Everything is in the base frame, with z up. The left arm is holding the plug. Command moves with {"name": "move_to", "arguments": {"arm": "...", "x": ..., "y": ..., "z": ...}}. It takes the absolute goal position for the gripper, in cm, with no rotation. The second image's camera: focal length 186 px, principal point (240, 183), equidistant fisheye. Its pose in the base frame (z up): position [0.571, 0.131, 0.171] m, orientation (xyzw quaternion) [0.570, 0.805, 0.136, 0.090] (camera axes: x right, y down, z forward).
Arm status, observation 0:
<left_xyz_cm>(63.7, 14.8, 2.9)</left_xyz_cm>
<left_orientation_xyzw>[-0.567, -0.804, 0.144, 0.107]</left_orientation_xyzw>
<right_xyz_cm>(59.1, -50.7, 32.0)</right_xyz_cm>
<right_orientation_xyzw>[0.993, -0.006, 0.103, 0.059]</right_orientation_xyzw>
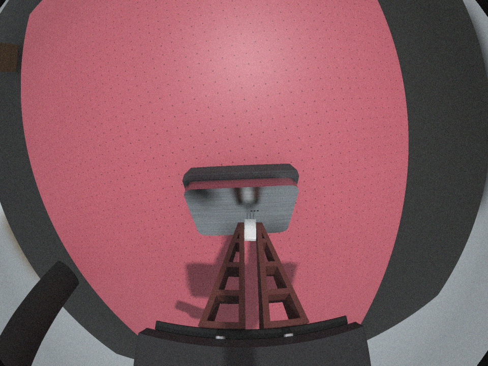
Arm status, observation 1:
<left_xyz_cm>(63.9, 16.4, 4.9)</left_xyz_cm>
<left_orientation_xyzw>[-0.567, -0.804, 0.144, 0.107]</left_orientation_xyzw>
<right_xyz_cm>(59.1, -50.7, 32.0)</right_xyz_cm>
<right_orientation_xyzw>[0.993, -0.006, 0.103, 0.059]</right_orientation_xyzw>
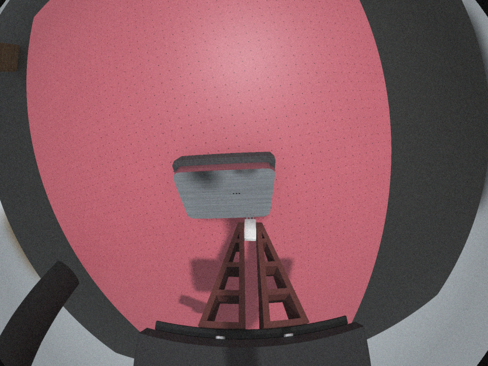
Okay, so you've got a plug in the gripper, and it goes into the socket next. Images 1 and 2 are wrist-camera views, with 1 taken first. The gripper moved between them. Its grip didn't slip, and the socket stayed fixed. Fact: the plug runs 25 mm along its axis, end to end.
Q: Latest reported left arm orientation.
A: [-0.567, -0.804, 0.144, 0.107]
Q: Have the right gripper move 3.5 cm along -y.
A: {"name": "move_to", "arguments": {"arm": "right", "x": 59.1, "y": -54.2, "z": 32.0}}
